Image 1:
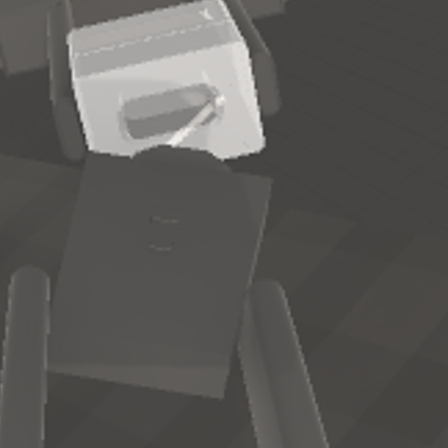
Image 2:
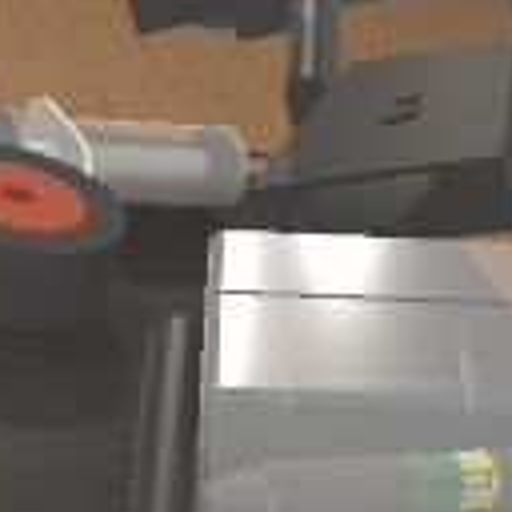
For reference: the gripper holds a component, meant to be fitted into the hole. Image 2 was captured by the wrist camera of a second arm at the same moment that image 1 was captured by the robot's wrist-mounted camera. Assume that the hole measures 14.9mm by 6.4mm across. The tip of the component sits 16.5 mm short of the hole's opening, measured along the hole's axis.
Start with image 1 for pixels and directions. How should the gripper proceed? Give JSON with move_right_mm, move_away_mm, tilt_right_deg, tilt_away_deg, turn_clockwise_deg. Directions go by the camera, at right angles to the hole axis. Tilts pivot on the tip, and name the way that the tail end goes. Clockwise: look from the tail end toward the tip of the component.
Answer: {"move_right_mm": 0.0, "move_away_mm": 0.1, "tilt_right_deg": 14, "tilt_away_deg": 0, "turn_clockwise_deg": -17}
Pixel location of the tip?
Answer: (184, 158)
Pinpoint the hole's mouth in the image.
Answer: (170, 115)
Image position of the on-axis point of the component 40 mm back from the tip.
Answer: (145, 322)
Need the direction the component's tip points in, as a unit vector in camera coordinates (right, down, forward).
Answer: [0.16, -0.54, 0.83]
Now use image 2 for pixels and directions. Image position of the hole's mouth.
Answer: (373, 341)
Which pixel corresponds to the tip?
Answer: (362, 248)
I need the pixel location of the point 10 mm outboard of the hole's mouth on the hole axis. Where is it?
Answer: (366, 283)
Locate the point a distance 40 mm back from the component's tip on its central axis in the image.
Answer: (430, 97)
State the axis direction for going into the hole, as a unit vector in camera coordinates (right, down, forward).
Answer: [0.04, 0.49, -0.87]
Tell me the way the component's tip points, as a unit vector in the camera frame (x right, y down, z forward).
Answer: [-0.21, 0.46, -0.86]
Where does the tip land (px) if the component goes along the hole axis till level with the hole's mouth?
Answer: (373, 340)
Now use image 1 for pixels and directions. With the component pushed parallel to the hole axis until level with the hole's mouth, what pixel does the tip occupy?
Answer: (170, 114)
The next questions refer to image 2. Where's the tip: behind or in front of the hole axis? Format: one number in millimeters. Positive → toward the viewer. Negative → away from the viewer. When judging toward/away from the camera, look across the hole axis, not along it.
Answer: 0
